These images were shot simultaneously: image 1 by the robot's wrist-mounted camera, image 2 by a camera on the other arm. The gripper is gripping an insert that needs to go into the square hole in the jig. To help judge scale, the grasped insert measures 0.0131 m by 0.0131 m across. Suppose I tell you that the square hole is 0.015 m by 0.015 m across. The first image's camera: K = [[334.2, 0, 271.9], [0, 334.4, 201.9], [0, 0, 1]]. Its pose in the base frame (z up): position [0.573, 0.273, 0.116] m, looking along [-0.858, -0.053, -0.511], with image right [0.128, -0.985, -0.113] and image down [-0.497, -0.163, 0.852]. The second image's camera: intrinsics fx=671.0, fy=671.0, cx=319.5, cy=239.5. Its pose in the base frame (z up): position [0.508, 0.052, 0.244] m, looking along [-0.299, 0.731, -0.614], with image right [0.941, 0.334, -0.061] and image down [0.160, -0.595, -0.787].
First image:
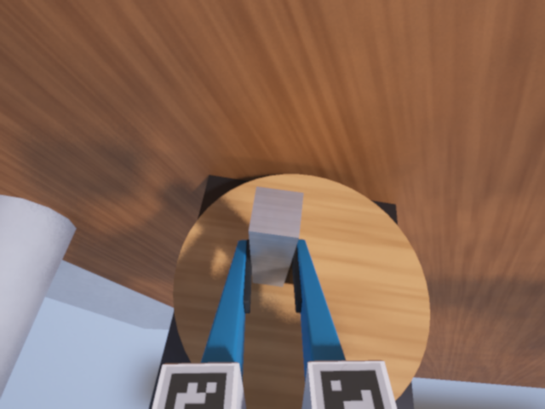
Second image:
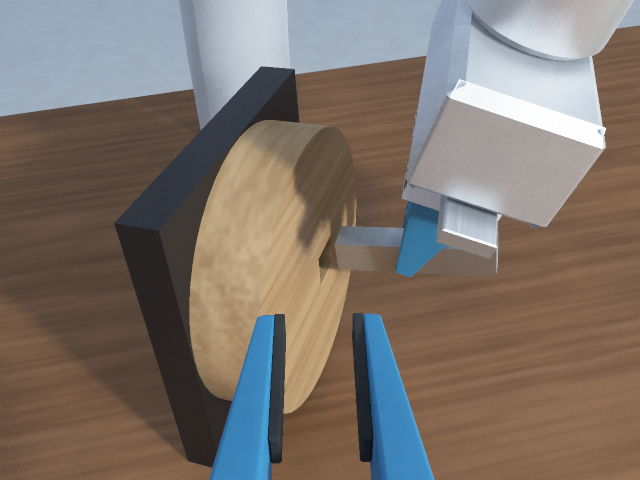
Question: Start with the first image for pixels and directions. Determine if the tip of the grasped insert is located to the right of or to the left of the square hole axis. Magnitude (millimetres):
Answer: left, 4.3 mm

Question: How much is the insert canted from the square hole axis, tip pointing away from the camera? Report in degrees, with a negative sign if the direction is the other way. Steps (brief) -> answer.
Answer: If it were straight, the insert would be seen about 20° from end-on
It's seen about 14° from end-on
Its rear end leans 20 - 14 = 6° nearer to the camera, so its tip points further from the camera
So: 6

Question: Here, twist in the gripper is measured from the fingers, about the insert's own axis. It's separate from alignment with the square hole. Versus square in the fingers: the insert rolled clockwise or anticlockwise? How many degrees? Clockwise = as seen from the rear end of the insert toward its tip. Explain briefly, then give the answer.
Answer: Across its tip, its midline runs from [255, 267] to [284, 272]
Square in the fingers, that would run from [254, 270] to [284, 269]
So it's rolled about 8° clockwise
So: clockwise, 8°

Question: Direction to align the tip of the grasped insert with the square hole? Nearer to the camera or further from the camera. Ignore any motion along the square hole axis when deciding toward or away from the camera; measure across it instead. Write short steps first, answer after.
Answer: The first image: tip at [269, 270], square hole at [281, 265]
The second image: tip at [340, 247], square hole at [325, 261]
Let g be the gap along the axis, d the offset away from the first image's camera, and s the offset to the right in the first image
s ≈ -4.3 mm
In the first image it looks -3.6 mm out along the axis: 0.36 g + 0.93 d + 0.04 s = -3.6
In the second image it looks 5.1 mm out along the axis: 0.96 g + 0.13 d - 0.24 s = 5.1
Solving: g = 5.0 mm, d = -5.6 mm
So: further

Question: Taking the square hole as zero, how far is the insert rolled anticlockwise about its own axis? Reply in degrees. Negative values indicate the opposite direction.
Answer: -1

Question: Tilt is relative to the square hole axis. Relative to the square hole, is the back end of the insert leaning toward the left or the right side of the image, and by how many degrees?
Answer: Toward the left side, 2 degrees

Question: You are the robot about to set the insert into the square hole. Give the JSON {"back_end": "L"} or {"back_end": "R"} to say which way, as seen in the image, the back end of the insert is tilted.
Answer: {"back_end": "L"}

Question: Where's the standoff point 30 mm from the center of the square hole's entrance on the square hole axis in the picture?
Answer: [291, 239]

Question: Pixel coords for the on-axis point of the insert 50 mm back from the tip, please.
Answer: [274, 230]

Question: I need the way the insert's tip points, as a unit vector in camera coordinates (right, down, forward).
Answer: [-0.04, 0.42, 0.90]

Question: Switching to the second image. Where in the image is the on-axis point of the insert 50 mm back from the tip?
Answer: [459, 252]

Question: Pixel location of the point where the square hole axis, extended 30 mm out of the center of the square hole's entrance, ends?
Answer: [394, 273]

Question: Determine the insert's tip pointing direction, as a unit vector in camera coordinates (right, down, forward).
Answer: [-0.95, -0.03, 0.30]

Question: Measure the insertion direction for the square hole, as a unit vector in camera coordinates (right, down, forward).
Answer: [-0.95, -0.15, 0.29]

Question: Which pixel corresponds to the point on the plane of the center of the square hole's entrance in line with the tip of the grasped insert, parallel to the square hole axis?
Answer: [329, 245]

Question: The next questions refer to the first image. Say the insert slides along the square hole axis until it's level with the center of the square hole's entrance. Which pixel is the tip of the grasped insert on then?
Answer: [268, 273]

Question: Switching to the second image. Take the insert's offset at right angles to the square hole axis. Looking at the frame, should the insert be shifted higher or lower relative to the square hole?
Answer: Lower

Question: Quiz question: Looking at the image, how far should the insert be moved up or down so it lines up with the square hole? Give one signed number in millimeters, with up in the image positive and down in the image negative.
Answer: -7.0 mm
